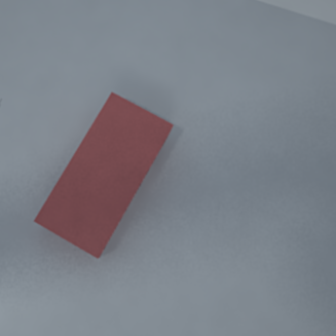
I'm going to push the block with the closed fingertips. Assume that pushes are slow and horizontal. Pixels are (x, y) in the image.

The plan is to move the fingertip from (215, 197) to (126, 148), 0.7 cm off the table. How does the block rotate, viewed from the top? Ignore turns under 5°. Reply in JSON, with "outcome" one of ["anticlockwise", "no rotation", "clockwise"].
{"outcome": "anticlockwise"}
